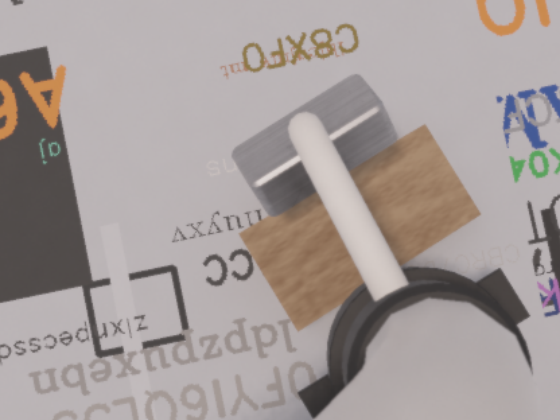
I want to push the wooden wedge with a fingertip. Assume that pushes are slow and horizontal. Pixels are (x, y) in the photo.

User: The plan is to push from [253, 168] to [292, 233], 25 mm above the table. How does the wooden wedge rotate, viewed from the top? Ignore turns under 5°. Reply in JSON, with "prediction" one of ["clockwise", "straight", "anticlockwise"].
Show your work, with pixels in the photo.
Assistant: In the photo, it goes mostly down.
The center of mass is at [336, 240].
The push's line passes left of the center of mass.
Pushing down, left of the center of mass, turns it counterclockwise.
Answer: {"prediction": "anticlockwise"}
